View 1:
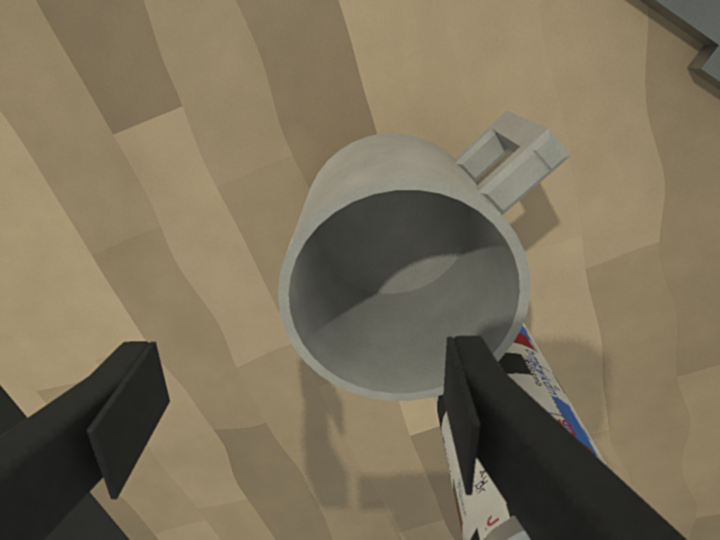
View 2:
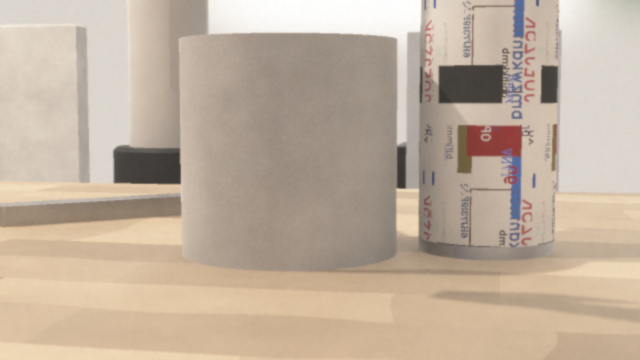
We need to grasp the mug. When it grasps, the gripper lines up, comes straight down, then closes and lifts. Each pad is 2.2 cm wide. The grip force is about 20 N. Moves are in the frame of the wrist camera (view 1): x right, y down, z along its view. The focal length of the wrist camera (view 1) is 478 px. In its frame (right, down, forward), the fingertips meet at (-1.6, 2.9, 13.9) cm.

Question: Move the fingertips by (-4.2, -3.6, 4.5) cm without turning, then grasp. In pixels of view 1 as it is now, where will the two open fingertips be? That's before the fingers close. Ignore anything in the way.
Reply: (102, 253) and (313, 248)

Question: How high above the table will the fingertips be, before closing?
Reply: 5.1 cm

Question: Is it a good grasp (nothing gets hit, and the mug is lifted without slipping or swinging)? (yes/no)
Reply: yes
